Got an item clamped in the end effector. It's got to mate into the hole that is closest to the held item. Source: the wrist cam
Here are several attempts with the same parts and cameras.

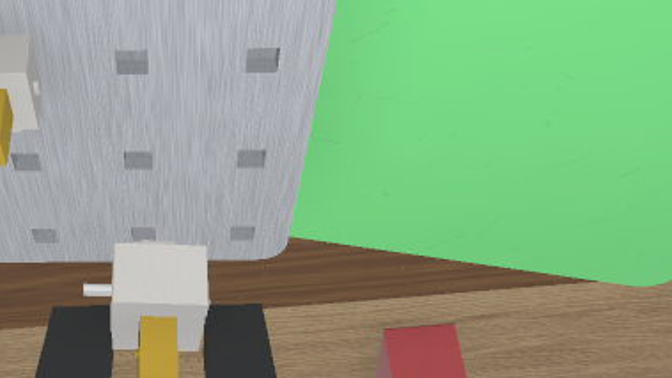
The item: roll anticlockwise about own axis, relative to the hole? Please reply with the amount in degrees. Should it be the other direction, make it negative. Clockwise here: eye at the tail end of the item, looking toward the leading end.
-5.0
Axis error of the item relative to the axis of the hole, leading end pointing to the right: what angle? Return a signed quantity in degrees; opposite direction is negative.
0.0
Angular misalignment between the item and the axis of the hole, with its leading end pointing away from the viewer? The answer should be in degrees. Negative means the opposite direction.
0.0
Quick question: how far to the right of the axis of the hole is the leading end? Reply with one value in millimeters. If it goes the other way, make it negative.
+6.4
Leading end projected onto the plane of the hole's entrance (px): [157, 51]
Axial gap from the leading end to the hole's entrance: 58.8 mm

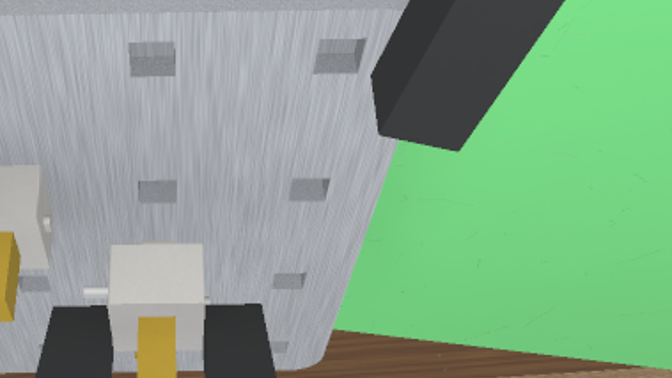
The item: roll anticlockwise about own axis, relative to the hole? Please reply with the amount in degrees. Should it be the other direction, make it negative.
0.0
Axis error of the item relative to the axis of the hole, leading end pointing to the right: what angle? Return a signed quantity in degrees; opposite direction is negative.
0.0
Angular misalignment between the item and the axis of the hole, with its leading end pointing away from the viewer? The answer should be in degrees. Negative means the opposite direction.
0.0
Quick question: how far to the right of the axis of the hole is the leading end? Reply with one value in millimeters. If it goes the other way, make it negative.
0.0
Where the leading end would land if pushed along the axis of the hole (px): [157, 192]
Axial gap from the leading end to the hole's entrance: 14.9 mm

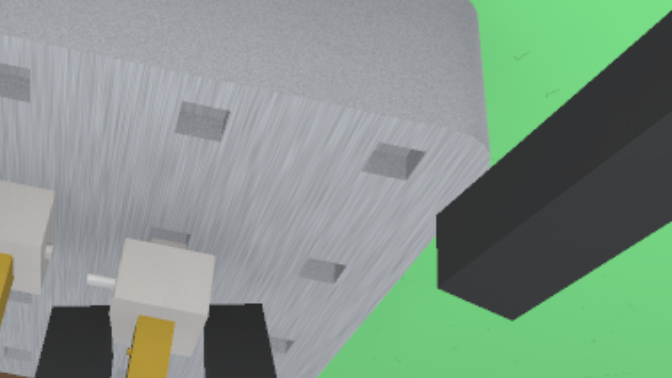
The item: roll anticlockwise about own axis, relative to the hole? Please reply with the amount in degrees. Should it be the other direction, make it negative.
0.0
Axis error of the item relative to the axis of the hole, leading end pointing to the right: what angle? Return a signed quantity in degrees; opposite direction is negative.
0.0
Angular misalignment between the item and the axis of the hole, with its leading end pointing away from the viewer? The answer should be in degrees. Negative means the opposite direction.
0.0
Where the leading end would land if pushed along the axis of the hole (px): [168, 240]
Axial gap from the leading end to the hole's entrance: 2.1 mm

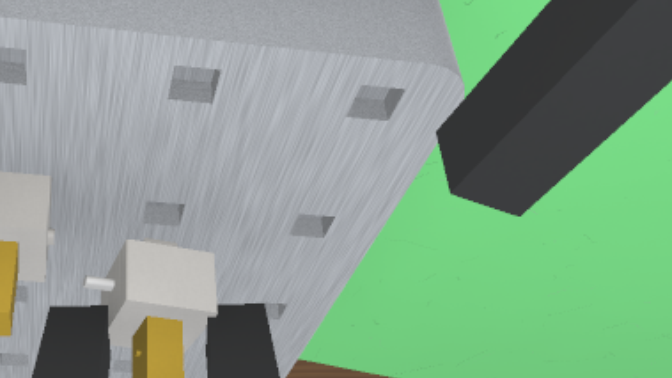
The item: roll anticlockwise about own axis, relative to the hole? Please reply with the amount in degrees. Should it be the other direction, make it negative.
-10.6
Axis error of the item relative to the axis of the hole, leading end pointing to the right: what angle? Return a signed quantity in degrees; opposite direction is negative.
-0.9
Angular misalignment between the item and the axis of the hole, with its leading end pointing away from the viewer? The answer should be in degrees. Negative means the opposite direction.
-2.0
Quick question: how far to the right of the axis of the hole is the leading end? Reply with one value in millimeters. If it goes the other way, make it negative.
-1.6
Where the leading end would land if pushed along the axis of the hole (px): [155, 211]
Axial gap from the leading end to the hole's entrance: 9.5 mm

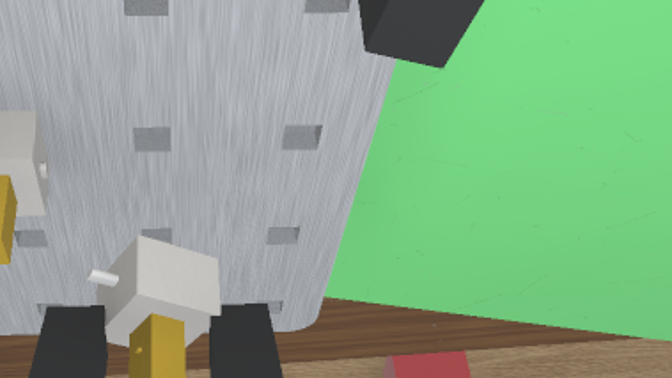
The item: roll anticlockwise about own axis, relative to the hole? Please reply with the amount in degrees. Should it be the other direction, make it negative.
-29.0
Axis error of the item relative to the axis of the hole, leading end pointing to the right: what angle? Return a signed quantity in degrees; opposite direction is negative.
-0.2
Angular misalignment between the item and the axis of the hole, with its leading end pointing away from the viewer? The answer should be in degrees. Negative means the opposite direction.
+1.0
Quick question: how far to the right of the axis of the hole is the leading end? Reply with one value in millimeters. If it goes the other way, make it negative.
+1.0
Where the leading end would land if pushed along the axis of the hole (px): [156, 153]
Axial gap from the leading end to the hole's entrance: 26.1 mm
